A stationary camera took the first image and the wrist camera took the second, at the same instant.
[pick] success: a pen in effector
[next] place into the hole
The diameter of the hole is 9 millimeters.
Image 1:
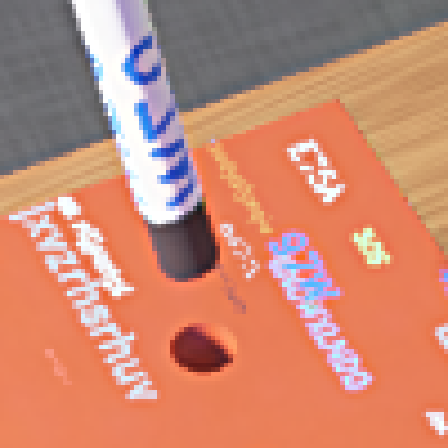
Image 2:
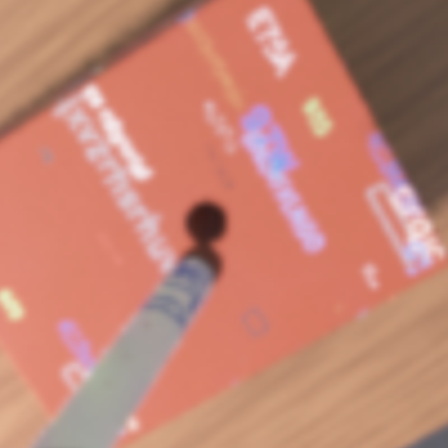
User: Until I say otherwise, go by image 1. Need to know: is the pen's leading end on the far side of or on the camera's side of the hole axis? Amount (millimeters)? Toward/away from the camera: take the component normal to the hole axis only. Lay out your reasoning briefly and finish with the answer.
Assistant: Image 1: leading end at (190, 263), hole at (203, 347)
Image 2: leading end at (202, 264), hole at (206, 223)
Let g be the gap along the axis, d the offset away from image 1's camera, and s the offset to the right in image 1
s ≈ -1.1 mm
In image 1 it looks 10.9 mm out along the axis: 0.67 g + 0.74 d = 10.9
In image 2 it looks 7.3 mm out along the axis: 0.22 g - 0.96 d - 0.16 s = 7.3
Solving: g = 19.5 mm, d = -2.9 mm
Final answer: camera's side, 2.9 mm

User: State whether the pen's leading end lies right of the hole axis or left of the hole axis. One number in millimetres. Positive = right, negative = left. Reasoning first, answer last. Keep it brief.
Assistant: Leading end at (190, 263), hole at (203, 347)
Gap along the axis ≈ 19.7 mm
Pushed straight in, it lands at (196, 365)
Its miss has a component of 8.2 px left
Scale that way ≈ 7.6 px/mm
Offset = 8.2 / 7.6 = 1.1 mm
Final answer: -1.1

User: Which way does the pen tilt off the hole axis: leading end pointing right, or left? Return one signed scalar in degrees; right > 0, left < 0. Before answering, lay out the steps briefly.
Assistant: Leading end at (190, 263)
30 mm back along its center line: (140, 100)
If it were straight, that would be at (181, 99)
The difference has a component of 40.8 px left
At about 8.06 px/mm, that's 40.8 / 8.06 = 5.1 mm
Its tail end leans asin(5.1 / 30) = 10° that way, so its leading end points right
Final answer: 10
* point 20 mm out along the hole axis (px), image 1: (198, 244)
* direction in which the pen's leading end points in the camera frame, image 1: [0.16, 0.71, 0.69]
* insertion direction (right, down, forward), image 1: [-0.01, 0.71, 0.70]
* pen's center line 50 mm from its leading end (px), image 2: (142, 349)
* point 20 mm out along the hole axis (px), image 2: (206, 247)
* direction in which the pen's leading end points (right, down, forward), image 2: [0.27, -0.38, 0.88]
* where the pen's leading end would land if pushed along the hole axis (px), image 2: (203, 239)

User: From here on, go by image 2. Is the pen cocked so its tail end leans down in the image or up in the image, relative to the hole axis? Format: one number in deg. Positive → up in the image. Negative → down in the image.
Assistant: -1

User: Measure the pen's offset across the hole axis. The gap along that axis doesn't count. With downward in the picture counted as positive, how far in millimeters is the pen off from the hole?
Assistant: +3.2 mm

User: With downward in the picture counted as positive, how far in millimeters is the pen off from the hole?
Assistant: +3.2 mm
